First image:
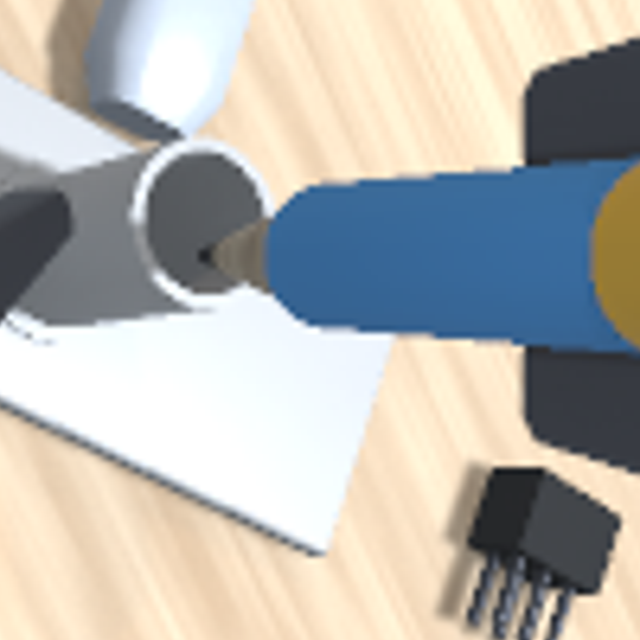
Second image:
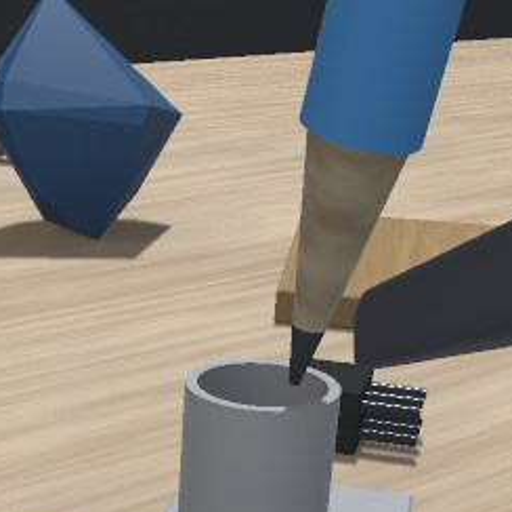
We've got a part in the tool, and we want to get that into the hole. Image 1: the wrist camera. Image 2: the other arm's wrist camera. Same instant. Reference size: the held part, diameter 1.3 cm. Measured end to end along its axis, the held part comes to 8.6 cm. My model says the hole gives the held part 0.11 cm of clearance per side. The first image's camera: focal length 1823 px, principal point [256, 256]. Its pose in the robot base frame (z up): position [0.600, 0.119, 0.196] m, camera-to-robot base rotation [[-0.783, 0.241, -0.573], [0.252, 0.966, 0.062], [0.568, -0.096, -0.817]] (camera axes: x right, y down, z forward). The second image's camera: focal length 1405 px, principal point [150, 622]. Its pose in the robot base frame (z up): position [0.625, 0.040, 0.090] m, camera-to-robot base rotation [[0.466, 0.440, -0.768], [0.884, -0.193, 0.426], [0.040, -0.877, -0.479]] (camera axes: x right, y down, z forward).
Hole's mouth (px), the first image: [206, 222]
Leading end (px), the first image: [203, 255]
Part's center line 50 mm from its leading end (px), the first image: [448, 255]
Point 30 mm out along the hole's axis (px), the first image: [386, 186]
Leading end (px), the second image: [294, 382]
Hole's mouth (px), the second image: [262, 384]
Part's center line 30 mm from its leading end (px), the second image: [362, 124]
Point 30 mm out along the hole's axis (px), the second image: [285, 110]
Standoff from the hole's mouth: 0 mm
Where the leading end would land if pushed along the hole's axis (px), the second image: [293, 385]
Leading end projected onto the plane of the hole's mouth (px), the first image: [202, 256]
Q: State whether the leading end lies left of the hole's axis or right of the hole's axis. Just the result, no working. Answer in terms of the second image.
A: Right
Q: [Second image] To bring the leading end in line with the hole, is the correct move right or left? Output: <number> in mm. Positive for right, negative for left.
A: -4
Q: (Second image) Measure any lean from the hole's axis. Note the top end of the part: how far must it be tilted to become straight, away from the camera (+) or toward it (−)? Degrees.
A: 8°
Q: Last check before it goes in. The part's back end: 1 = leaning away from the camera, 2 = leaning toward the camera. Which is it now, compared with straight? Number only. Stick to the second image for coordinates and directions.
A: 2
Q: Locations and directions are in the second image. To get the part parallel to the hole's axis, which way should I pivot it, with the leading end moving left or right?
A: Right
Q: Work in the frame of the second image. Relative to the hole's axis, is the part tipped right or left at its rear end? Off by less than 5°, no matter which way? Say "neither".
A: Right
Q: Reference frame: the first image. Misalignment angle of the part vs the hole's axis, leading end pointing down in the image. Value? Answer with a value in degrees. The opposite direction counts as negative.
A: -4
